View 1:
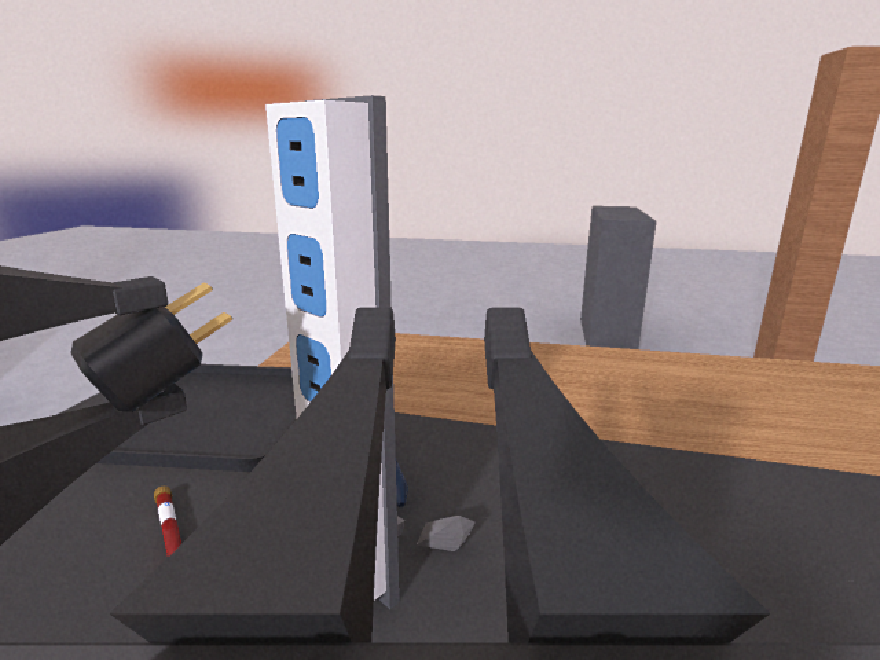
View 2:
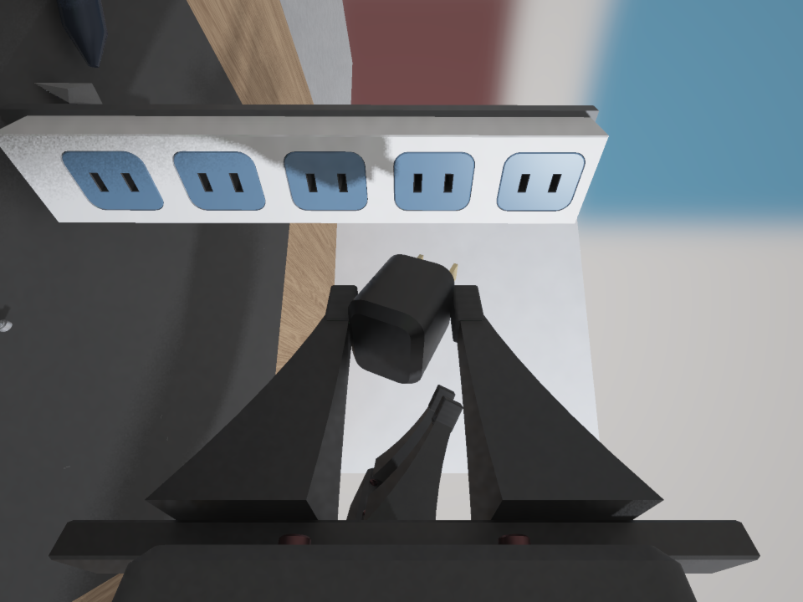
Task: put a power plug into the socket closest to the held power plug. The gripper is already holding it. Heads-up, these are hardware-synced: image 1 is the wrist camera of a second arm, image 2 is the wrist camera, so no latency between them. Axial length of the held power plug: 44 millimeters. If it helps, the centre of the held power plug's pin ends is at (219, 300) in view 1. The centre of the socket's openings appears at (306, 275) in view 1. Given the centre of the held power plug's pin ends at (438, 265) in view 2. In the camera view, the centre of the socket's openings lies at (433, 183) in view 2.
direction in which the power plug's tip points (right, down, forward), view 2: [0.41, -0.58, 0.70]
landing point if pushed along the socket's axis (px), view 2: (432, 204)
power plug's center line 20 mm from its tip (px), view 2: (416, 298)
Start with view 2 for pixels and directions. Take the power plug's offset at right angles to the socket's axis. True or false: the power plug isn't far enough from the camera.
False
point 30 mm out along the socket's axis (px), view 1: (236, 289)
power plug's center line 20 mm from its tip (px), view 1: (166, 335)
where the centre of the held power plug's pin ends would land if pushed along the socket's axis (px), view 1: (320, 279)
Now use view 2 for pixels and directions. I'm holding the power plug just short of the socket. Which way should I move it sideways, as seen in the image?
Right.
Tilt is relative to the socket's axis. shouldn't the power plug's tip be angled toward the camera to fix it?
yes
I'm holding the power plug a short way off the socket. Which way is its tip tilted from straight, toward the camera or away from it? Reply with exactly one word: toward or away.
away
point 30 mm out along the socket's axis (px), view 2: (437, 224)
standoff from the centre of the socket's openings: 4.10 cm
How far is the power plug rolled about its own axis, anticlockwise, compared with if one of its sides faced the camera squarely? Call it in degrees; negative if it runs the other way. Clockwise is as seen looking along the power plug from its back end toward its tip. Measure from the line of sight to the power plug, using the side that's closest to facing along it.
23
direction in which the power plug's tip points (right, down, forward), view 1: [0.69, -0.59, 0.43]
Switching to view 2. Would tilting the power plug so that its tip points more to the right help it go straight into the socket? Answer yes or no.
no
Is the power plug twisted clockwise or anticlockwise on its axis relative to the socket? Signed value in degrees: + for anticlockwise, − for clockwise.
0
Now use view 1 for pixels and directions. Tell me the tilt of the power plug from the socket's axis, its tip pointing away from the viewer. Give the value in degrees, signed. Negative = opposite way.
-12
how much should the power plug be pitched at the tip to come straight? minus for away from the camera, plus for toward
-12°
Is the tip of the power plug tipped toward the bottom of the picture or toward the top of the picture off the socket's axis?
up
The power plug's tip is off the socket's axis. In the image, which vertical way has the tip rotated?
Up
